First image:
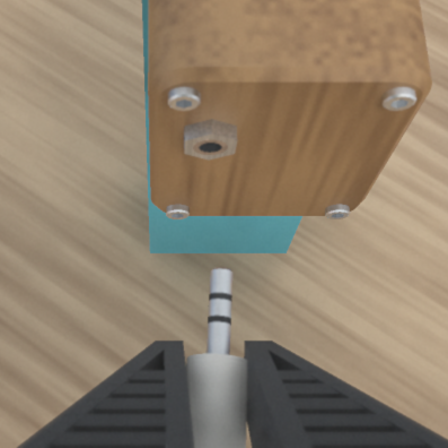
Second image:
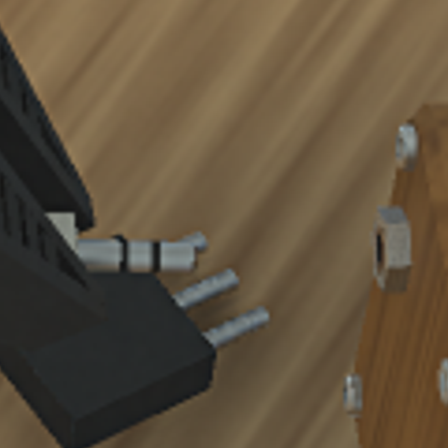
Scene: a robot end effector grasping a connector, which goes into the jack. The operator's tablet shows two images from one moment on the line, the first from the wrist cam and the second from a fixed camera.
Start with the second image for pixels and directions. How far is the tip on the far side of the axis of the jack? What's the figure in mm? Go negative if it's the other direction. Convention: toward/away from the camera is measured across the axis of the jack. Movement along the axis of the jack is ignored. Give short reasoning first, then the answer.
The second image: tip at (196, 258), jack at (379, 250)
The first image: tip at (221, 269), jack at (210, 147)
Let g be the gap along the axis, d the offset away from the second image's camera, and s the offset downward in the second image
s ≈ 0.5 mm
In the second image it looks 20.5 mm out along the axis: 0.98 g + 0.19 d = 20.5
In the first image it looks 1.2 mm across the axis (right is positive): -0.67 d + 0.74 s = 1.2
Solving: g = 21.2 mm, d = -1.2 mm
=> -1.2

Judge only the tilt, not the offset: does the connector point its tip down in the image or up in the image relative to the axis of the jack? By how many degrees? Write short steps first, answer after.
Tip at (196, 258)
10 mm back along its center line: (107, 255)
If it were straight, that would be at (108, 260)
The difference has a component of 5.1 px up in the image
At about 8.9 px/mm, that's 5.1 / 8.9 = 0.6 mm
Its rear end leans asin(0.6 / 10) = 3° that way, so its tip points down in the image
=> Down, 3 deg

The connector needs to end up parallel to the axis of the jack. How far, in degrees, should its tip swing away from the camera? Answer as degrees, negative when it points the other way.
3

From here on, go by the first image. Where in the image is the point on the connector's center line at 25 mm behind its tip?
(214, 438)

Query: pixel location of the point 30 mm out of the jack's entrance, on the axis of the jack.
(215, 327)

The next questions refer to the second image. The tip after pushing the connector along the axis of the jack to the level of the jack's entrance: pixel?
(382, 254)

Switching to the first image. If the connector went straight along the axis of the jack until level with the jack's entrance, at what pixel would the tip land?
(217, 145)
